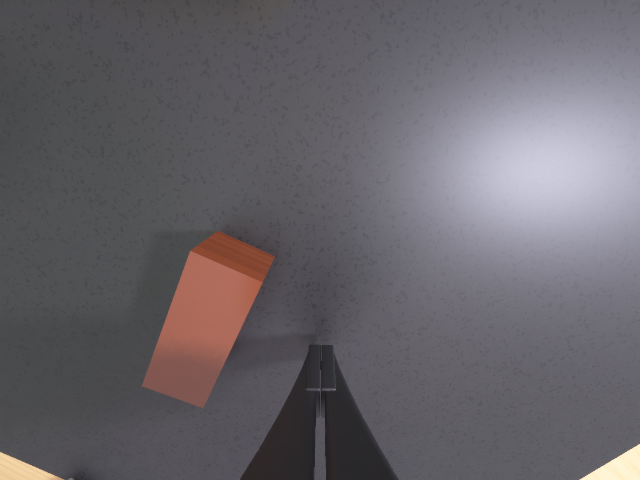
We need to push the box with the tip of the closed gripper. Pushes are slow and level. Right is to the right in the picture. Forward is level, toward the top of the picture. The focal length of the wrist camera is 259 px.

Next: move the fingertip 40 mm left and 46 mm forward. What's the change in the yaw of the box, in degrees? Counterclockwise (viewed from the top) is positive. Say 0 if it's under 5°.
36
